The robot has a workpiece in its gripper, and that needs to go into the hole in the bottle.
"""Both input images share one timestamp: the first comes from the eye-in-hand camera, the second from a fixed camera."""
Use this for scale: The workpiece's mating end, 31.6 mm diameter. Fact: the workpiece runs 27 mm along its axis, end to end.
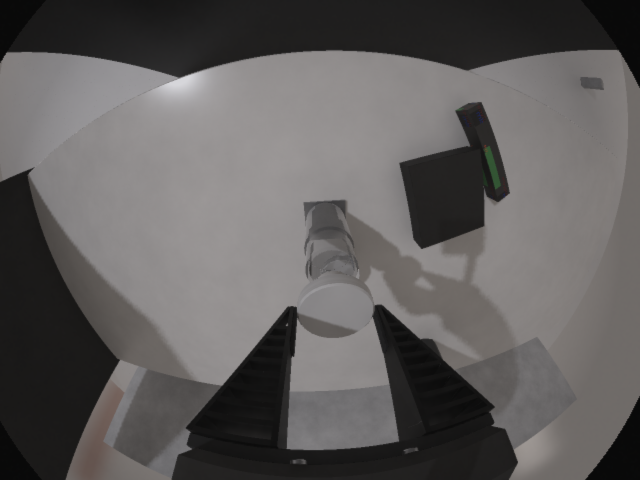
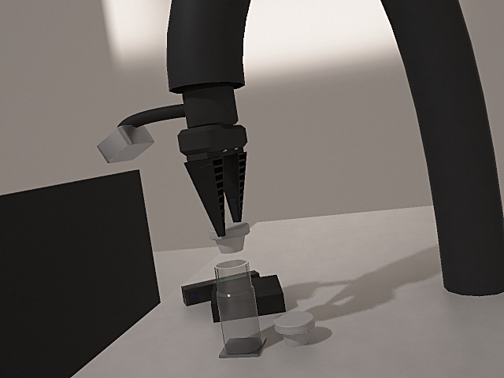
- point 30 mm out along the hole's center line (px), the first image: (335, 298)
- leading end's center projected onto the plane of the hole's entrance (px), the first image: (331, 273)
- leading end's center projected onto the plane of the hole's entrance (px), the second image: (233, 263)
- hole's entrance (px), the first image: (331, 270)
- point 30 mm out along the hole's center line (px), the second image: (227, 236)
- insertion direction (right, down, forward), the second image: [0.14, 0.99, 0.09]
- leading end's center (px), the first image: (333, 285)
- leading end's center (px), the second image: (231, 250)
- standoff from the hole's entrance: 14 mm
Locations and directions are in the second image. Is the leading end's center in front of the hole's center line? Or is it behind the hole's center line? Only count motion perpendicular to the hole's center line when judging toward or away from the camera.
in front
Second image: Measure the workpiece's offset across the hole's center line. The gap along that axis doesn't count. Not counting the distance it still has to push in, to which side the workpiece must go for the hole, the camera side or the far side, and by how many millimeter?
To the far side, 1 mm.
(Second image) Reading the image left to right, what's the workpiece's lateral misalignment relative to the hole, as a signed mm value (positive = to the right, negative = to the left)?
+3 mm
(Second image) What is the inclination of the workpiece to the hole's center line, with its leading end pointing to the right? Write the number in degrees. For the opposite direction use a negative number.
0
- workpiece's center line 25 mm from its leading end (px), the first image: (336, 313)
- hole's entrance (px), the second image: (231, 263)
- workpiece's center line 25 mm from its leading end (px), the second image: (228, 227)
